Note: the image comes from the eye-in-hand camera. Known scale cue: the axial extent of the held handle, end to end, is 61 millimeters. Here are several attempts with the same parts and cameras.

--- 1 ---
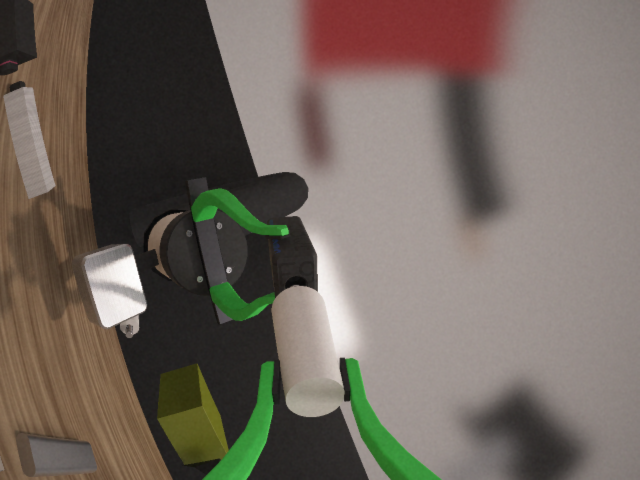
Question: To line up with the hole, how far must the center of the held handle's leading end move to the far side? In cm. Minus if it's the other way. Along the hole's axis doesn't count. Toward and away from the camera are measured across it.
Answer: -0.13
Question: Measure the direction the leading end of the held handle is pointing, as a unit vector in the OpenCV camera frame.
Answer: [-0.15, -0.35, 0.93]
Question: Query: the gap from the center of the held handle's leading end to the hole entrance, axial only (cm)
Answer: 0.29

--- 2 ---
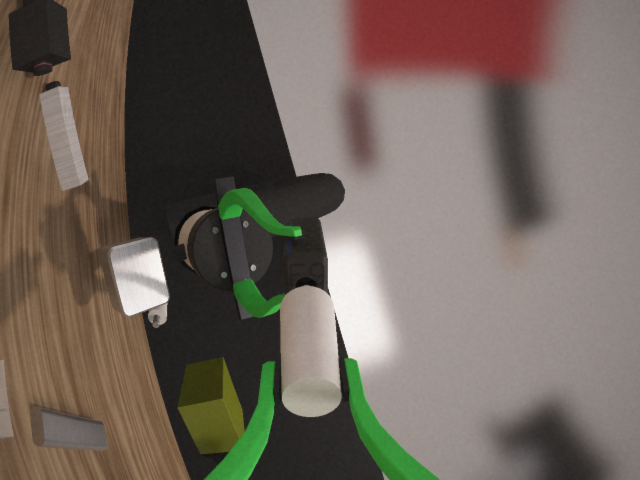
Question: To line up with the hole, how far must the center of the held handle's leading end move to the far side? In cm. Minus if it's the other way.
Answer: -0.01
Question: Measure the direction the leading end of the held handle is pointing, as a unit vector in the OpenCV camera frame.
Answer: [-0.06, -0.34, 0.94]
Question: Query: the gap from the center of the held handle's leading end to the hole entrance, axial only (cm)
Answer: 0.49
